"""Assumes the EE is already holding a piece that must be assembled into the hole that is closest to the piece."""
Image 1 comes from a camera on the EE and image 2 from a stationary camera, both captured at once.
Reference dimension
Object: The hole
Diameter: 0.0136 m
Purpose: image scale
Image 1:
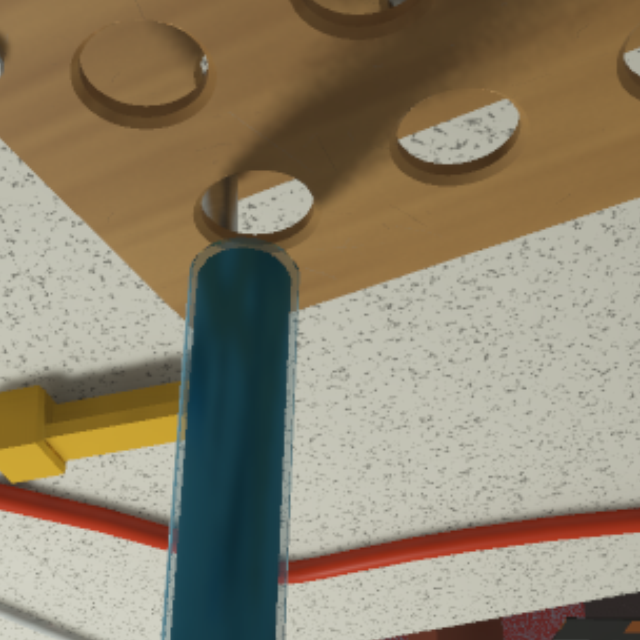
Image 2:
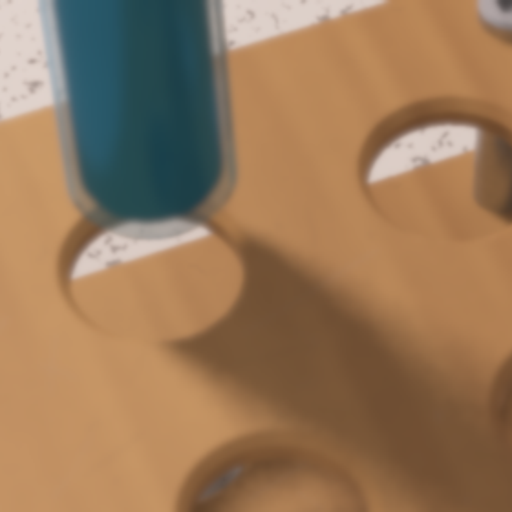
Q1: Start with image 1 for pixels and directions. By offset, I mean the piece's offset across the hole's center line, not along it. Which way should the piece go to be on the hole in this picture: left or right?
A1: right

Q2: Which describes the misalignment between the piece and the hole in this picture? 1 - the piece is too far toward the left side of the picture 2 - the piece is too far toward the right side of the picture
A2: 1

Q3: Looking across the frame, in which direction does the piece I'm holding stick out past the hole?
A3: To the left.

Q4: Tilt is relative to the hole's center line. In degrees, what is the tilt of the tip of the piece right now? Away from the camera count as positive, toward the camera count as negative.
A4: -2°

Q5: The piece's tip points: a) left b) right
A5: b
